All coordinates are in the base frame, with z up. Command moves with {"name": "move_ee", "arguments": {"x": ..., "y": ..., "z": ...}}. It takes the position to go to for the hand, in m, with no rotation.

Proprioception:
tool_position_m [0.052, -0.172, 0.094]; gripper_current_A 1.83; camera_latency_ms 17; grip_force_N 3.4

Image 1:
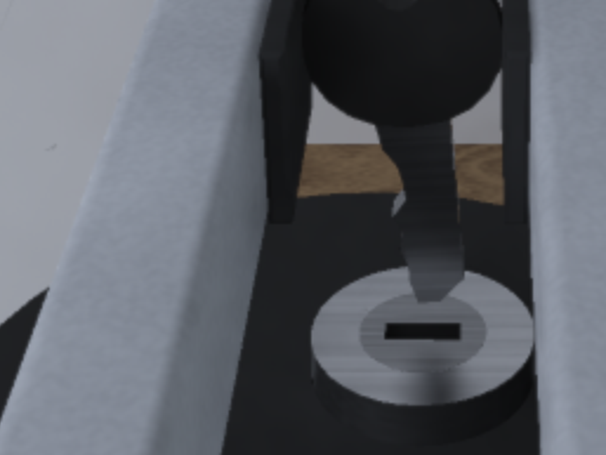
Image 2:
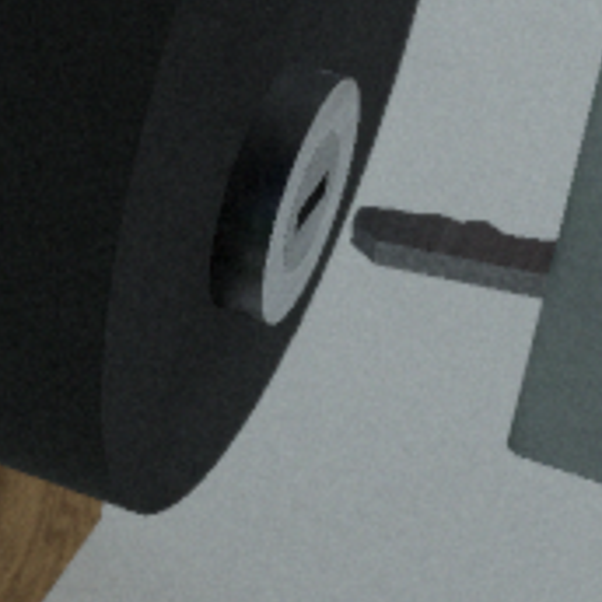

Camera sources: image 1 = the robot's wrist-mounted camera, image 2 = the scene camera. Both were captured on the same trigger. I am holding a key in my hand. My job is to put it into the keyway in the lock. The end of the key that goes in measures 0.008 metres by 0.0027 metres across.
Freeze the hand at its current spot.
{"name": "move_ee", "arguments": {"x": 0.052, "y": -0.172, "z": 0.094}}

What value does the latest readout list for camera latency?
17 ms
